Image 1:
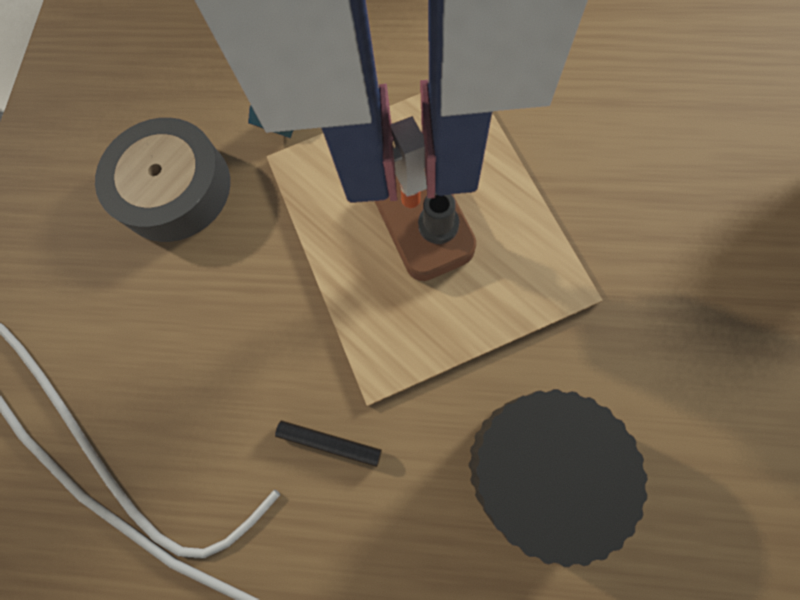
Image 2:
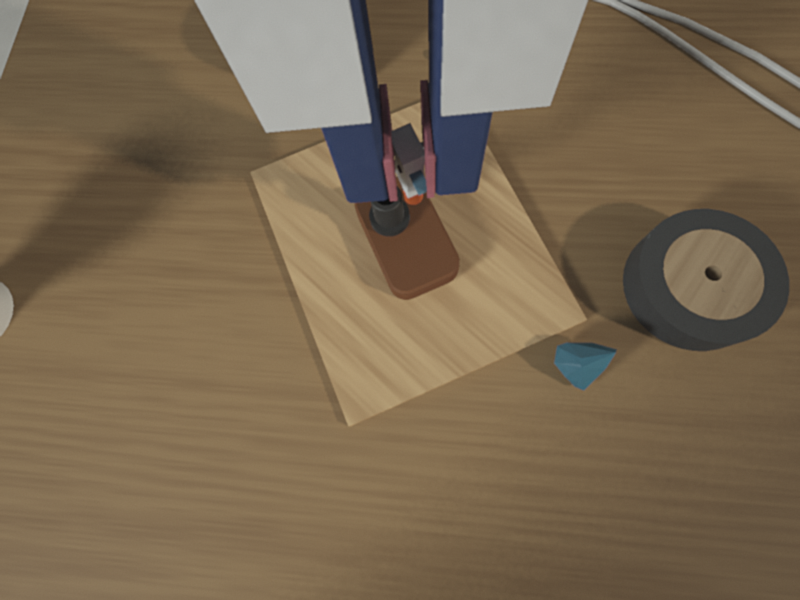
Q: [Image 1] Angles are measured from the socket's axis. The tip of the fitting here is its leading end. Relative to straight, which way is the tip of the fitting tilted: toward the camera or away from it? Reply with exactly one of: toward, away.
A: toward

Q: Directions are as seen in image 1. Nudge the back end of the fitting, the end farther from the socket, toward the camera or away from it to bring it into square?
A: Toward the camera

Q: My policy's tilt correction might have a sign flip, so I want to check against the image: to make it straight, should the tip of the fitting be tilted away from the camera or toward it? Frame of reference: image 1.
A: The tip should be tilted away from the camera.

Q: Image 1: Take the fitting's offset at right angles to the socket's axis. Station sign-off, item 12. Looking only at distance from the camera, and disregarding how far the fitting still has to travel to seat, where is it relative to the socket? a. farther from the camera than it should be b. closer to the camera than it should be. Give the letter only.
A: a

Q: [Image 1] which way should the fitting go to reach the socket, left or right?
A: right

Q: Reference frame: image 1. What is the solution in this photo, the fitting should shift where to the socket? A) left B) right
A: B
